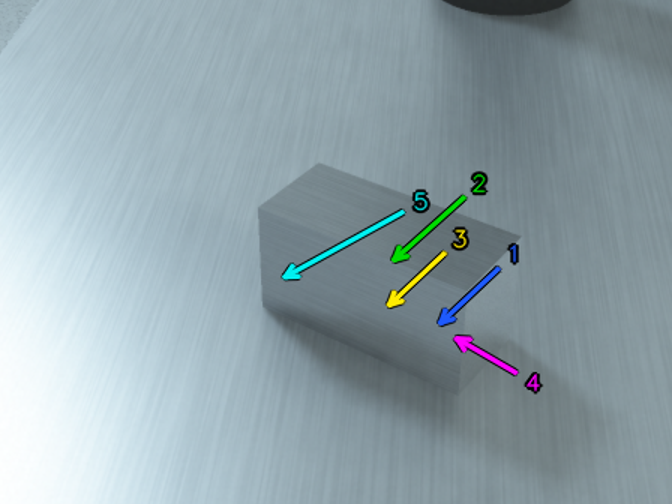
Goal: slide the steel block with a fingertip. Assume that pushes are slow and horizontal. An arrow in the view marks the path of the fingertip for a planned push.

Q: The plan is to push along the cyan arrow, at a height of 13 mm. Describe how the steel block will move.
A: It slides, and turns counterclockwise by about 40° (seen from above).
